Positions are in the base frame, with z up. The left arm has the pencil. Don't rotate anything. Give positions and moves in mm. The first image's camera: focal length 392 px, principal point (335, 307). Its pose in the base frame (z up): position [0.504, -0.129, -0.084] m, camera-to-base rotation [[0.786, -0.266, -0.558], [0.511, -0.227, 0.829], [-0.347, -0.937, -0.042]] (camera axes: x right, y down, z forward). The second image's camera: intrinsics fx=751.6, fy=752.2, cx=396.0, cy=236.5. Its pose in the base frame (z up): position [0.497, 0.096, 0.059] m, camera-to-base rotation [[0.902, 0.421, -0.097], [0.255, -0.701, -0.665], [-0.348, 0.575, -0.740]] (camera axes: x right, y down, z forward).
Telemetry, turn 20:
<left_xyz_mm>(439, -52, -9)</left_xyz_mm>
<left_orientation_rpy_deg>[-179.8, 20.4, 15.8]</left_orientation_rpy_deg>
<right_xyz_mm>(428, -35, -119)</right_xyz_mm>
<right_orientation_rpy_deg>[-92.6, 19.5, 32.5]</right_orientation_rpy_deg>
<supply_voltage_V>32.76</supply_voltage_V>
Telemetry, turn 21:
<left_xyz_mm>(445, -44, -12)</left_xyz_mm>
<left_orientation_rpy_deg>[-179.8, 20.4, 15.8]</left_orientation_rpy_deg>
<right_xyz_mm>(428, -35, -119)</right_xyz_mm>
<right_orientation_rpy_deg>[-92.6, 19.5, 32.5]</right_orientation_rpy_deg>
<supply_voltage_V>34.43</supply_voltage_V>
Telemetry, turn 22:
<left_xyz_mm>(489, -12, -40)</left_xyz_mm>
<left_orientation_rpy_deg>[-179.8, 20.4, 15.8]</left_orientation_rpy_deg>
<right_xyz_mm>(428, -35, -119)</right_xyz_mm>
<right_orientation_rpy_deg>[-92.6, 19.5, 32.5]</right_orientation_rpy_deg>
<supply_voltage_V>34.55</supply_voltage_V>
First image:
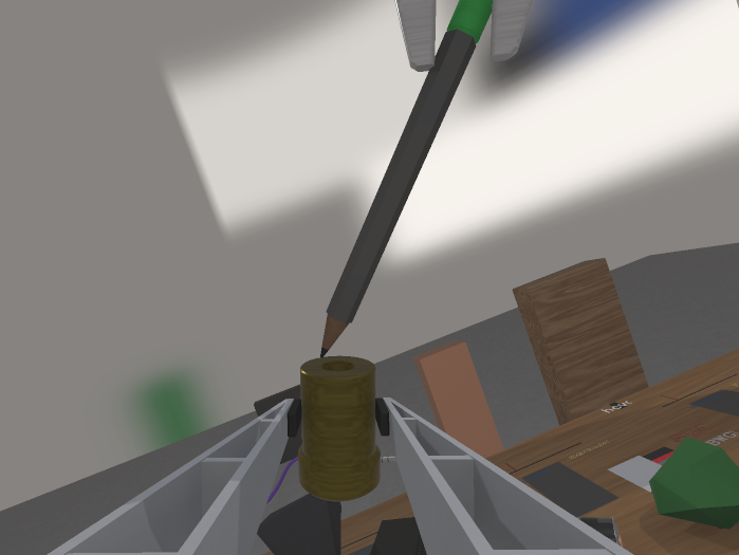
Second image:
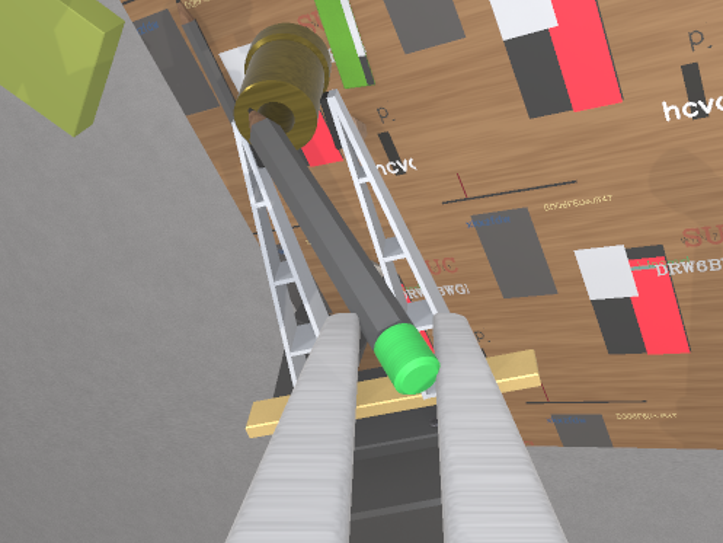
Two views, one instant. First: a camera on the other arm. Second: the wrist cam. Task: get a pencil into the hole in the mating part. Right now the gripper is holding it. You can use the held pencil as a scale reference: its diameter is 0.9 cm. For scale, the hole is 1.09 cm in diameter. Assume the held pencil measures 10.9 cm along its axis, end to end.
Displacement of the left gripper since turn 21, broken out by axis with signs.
(44, 32, -28)
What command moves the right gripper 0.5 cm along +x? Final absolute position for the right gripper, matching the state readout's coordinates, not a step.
(433, -35, -119)
